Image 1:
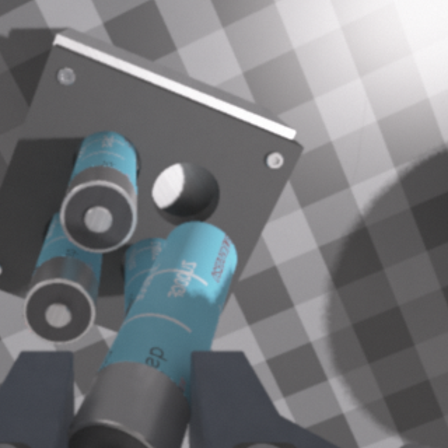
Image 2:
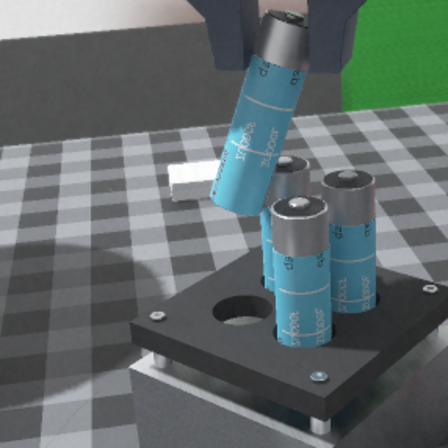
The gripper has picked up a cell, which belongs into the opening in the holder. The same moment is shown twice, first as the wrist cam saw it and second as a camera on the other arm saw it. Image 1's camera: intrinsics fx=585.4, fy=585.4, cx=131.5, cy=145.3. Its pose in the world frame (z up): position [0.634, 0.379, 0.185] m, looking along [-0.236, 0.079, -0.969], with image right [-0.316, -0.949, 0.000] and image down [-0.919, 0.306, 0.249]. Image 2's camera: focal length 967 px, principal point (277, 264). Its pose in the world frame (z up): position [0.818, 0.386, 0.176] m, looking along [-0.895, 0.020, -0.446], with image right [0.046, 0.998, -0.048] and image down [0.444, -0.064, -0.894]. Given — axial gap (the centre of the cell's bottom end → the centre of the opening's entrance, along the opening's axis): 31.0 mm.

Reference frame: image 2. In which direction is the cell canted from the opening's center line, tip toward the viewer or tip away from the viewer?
Toward

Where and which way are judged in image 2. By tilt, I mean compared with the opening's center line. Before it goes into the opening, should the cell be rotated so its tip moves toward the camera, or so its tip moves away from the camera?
It should be rotated so its tip moves away from the camera.

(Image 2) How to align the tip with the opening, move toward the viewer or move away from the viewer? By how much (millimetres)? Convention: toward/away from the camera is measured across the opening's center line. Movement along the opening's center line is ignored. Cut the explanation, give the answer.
1 mm toward

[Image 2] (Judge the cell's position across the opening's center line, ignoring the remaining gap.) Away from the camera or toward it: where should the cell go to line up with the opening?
Toward it

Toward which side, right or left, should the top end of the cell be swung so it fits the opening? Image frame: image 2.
left

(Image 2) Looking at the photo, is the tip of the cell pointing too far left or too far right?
It's pointing too far left.
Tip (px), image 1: (200, 252)
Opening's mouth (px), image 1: (186, 195)
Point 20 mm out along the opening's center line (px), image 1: (194, 226)
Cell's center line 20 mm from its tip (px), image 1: (175, 315)
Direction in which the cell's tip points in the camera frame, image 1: [0.32, -0.37, 0.87]
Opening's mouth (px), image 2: (242, 309)
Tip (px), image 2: (235, 204)
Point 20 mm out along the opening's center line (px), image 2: (237, 243)
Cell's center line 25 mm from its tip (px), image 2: (263, 115)
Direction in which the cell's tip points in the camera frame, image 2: [-0.30, 0.88, 0.38]
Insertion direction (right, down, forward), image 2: [0.05, 0.89, 0.45]
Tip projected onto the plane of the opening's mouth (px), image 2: (243, 307)
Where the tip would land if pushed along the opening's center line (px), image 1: (186, 199)

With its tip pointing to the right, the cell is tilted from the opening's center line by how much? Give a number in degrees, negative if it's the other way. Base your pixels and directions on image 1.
+20

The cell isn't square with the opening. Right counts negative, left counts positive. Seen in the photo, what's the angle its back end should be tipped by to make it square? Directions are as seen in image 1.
-20°

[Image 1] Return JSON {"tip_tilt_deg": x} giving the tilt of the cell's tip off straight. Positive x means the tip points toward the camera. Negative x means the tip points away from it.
{"tip_tilt_deg": 3}

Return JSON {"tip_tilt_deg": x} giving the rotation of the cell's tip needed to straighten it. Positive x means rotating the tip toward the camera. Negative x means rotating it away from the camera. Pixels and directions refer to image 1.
{"tip_tilt_deg": -3}
